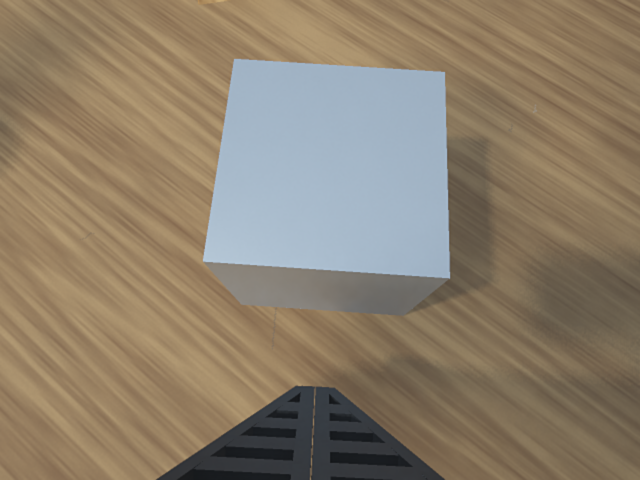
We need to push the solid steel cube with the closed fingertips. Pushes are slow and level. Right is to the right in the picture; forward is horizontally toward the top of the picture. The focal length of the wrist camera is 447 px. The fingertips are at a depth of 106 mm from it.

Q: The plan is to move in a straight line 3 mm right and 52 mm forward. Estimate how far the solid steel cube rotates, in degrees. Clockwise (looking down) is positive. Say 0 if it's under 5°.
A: 0

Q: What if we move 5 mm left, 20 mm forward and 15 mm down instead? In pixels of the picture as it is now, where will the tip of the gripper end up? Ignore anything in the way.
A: [296, 336]

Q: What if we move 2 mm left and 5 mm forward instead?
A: [303, 395]

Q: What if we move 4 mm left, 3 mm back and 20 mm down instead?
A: [298, 425]
